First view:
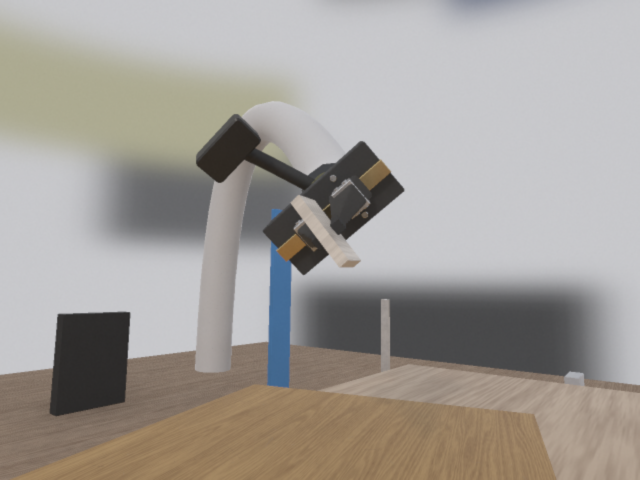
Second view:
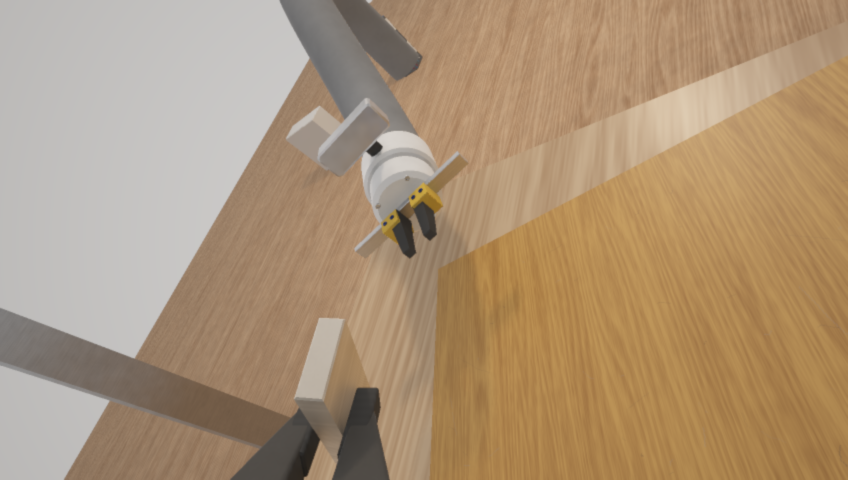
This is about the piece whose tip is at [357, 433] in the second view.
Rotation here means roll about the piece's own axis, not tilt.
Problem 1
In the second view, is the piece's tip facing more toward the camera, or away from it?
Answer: Away
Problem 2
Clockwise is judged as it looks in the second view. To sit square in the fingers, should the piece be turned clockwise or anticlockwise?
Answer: Anticlockwise
